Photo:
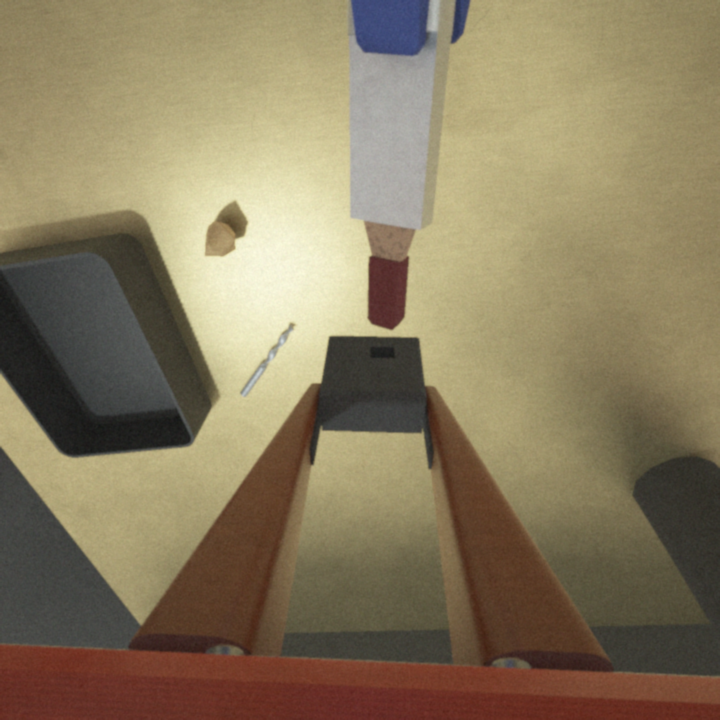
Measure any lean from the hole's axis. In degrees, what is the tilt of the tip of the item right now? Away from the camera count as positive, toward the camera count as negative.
-5°

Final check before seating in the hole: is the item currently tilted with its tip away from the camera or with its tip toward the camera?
It is tilted with its tip 5° toward the camera.

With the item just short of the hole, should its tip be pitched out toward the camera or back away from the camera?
Back away from the camera

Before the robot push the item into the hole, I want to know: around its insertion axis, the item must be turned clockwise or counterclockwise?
Counterclockwise

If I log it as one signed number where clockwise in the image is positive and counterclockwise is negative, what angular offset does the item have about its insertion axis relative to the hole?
29°

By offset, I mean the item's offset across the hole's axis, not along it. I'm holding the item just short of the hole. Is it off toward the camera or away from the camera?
It's off toward the camera.

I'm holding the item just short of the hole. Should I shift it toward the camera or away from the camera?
I should shift it away from the camera.

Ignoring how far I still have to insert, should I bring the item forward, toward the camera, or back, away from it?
I should bring it back.
